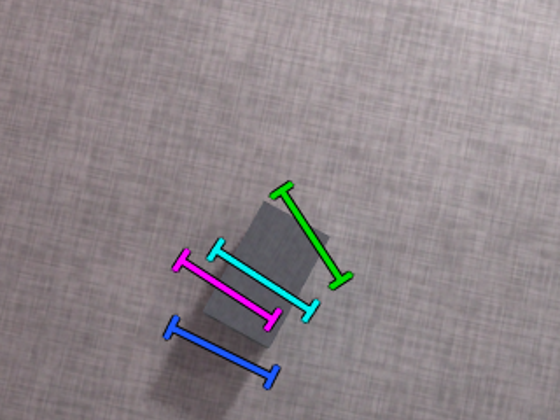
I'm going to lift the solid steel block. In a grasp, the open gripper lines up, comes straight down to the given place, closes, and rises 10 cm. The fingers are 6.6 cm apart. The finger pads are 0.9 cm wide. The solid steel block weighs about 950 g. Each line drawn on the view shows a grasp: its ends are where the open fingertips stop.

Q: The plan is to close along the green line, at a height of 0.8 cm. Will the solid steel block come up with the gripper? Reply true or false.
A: false
